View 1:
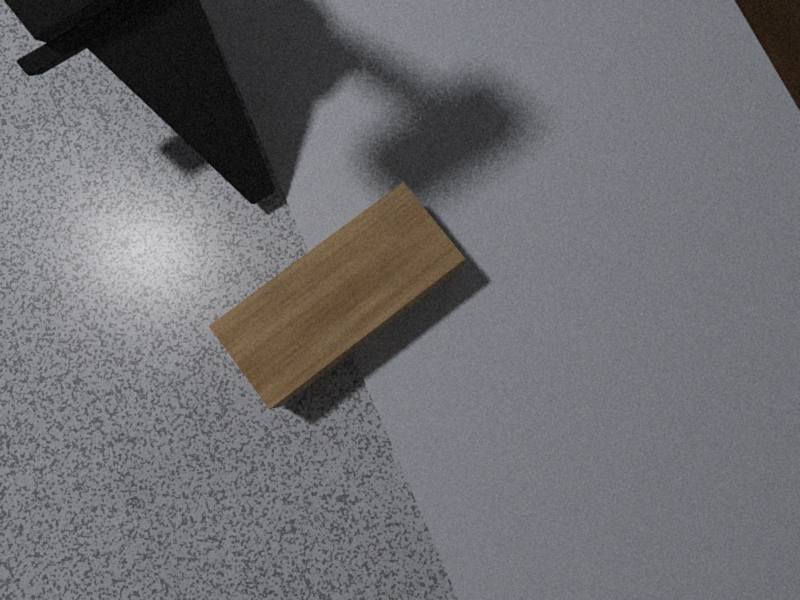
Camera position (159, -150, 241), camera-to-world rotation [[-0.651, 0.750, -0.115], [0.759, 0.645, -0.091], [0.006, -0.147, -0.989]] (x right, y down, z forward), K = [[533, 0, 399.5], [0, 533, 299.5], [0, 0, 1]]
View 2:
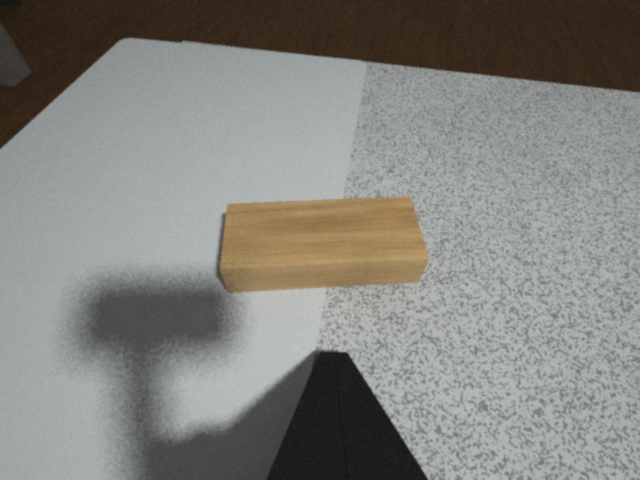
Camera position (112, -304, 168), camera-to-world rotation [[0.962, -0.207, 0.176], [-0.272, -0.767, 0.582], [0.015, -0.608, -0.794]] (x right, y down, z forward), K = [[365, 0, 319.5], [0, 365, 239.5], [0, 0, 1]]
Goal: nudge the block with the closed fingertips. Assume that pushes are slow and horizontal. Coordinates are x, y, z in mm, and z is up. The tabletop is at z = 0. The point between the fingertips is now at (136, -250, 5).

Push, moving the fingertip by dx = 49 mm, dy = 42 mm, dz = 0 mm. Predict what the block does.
It slides, and turns counterclockwise by about 15° (seen from above).

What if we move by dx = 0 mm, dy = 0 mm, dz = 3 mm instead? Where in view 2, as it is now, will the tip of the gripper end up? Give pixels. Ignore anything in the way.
(333, 354)

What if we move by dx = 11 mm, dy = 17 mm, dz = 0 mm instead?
(344, 318)
